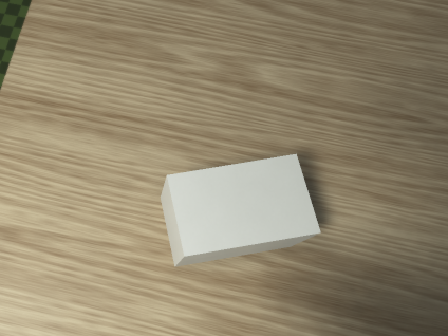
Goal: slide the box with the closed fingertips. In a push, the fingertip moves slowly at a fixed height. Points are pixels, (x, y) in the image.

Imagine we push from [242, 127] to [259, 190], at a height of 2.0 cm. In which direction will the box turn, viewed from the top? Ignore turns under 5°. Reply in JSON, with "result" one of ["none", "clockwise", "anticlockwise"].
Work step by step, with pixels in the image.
In the image, it goes mostly down.
The center of mass is at [232, 213].
The push's line passes right of the center of mass.
Pushing down, right of the center of mass, turns it clockwise.
Answer: {"result": "clockwise"}
